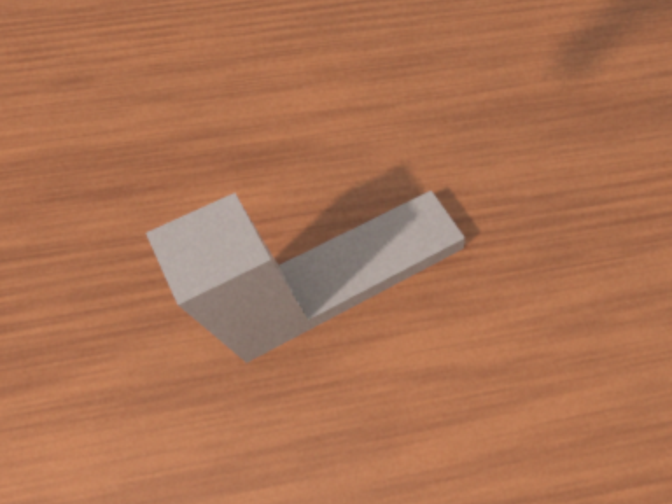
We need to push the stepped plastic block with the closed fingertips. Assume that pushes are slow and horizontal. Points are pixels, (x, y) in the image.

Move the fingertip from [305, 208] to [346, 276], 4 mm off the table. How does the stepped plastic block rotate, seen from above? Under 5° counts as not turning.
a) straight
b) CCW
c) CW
c
